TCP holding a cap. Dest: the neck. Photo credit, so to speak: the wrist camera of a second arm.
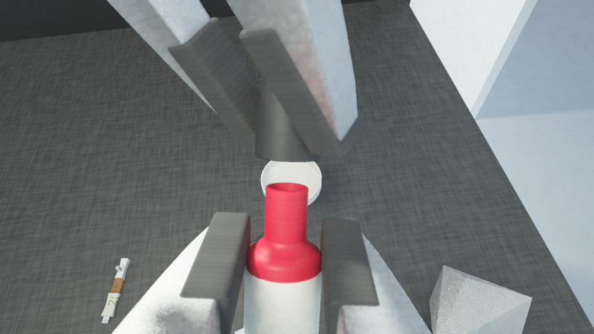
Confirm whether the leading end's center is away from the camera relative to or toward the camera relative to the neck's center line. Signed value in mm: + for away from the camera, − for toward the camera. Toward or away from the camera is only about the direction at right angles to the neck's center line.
0
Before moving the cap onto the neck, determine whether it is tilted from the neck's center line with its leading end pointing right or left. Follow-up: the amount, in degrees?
0°
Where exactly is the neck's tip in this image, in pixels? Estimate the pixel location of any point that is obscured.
(287, 186)
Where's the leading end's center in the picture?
(288, 157)
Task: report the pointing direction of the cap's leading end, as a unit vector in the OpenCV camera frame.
[-0.04, 0.99, 0.16]
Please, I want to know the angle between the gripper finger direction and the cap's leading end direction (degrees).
44°
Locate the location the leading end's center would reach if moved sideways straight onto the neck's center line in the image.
(288, 157)
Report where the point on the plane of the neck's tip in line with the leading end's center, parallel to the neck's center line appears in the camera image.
(287, 186)
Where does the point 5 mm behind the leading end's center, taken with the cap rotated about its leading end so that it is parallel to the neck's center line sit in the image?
(289, 138)
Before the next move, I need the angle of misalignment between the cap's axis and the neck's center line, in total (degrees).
0°
